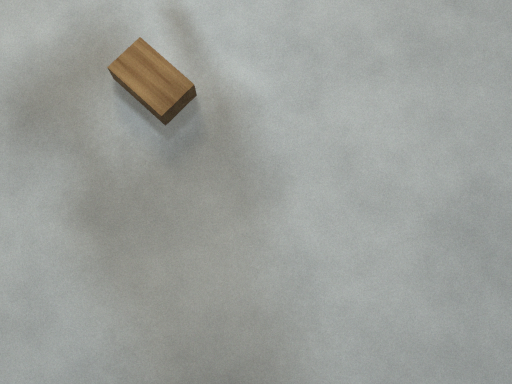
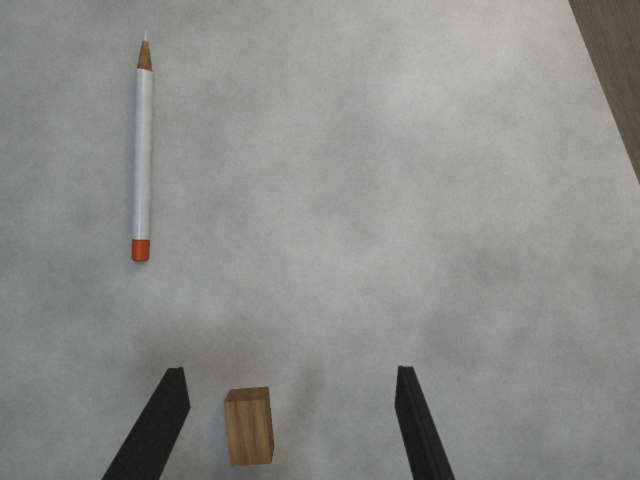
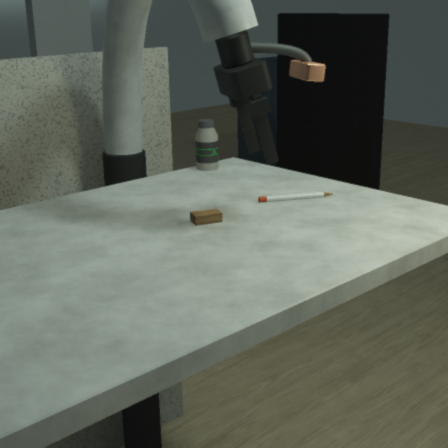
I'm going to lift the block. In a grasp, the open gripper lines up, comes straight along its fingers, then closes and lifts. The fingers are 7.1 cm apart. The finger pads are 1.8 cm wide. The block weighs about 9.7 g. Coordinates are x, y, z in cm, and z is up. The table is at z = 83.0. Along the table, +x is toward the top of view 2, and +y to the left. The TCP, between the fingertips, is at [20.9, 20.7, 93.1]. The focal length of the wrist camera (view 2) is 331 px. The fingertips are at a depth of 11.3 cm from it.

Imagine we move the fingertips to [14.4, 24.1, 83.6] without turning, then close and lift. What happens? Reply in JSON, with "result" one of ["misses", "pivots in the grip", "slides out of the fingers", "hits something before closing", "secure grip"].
{"result": "secure grip"}
